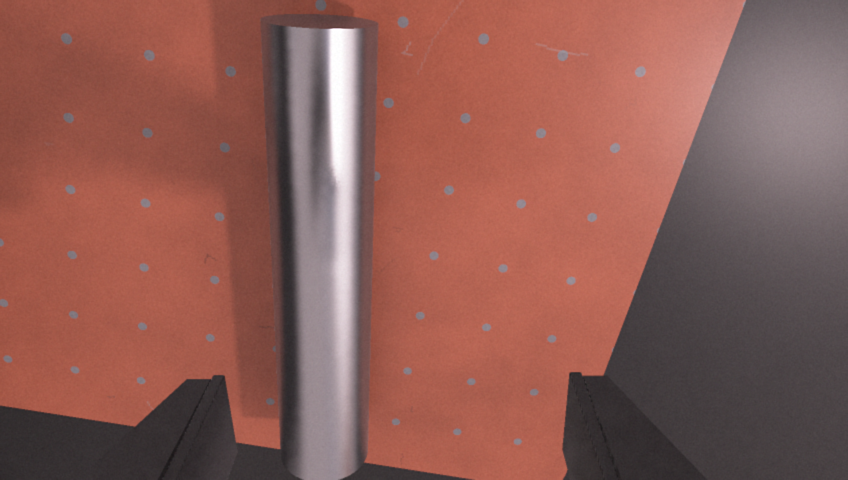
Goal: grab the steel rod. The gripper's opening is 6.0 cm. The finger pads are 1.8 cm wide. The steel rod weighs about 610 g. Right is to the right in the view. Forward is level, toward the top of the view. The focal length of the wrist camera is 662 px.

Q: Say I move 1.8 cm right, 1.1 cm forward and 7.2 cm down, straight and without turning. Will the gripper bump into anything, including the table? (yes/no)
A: yes

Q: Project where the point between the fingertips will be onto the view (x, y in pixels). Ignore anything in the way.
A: (475, 208)

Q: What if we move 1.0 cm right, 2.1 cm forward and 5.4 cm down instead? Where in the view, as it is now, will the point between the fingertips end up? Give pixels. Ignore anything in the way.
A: (446, 196)

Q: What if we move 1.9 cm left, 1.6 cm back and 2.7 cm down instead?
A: (320, 390)
